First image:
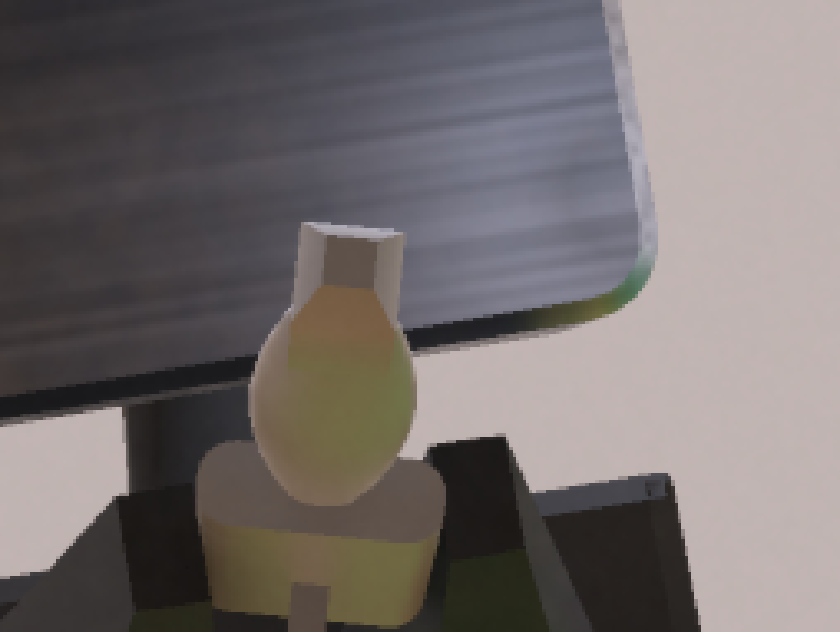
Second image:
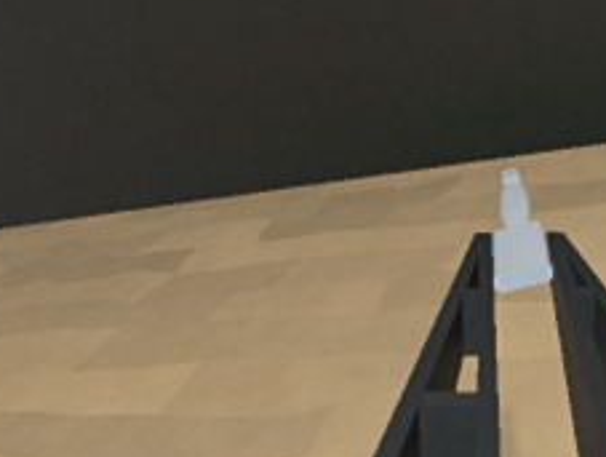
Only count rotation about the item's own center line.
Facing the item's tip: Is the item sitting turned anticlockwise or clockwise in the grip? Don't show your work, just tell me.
clockwise
